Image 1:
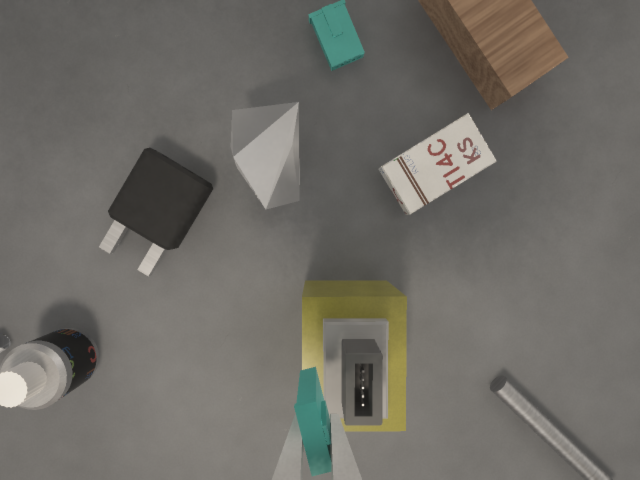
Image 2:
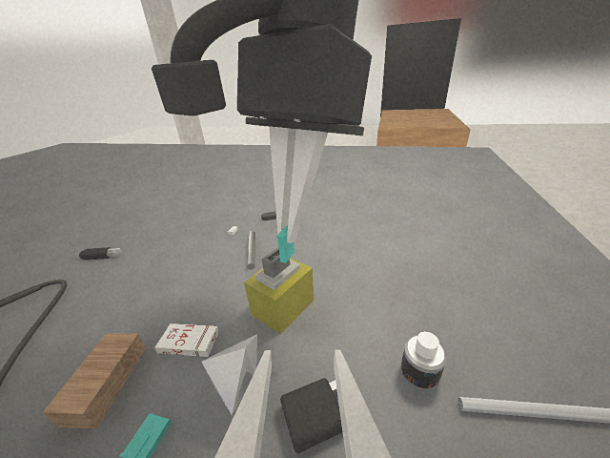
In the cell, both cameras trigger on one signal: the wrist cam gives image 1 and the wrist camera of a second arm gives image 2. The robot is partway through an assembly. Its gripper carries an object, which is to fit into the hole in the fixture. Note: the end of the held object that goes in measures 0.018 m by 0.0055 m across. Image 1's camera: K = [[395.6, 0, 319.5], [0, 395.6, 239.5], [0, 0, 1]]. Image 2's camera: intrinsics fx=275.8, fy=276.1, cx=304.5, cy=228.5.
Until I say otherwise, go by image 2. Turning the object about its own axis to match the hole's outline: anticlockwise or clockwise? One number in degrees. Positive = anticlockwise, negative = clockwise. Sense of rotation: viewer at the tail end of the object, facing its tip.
-14

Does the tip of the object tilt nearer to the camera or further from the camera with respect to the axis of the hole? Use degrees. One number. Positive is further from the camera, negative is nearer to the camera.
0

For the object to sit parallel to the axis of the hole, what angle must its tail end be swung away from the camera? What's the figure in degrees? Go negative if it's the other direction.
0

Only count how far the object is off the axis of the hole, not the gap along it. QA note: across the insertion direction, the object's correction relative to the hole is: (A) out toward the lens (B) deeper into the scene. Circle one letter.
B

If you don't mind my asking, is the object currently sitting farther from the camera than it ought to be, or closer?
closer

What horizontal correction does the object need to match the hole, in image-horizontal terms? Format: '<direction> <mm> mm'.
left 11.4 mm

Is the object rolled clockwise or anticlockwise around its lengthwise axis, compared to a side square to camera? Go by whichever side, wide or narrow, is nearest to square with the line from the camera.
clockwise

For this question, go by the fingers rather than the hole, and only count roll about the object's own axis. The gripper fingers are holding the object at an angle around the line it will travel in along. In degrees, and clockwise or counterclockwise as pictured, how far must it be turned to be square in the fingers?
14 degrees, clockwise
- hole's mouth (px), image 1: [363, 389]
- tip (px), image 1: [314, 393]
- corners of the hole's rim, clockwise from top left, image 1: [354, 363], [372, 363], [372, 416], [354, 416]
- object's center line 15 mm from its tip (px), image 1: [314, 415]
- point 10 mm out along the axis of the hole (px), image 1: [367, 402]
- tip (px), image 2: [287, 257]
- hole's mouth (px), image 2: [275, 254]
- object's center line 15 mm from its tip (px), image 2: [286, 243]
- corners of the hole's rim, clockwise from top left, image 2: [266, 258], [279, 249], [284, 251], [271, 260]
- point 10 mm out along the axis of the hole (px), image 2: [274, 246]
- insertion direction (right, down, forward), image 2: [0.06, 0.86, 0.51]
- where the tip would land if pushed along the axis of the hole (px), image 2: [288, 261]
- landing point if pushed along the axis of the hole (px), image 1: [314, 388]

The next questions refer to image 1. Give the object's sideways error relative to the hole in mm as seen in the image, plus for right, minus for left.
-17.0 mm

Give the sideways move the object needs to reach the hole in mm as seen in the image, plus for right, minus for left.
+17.0 mm
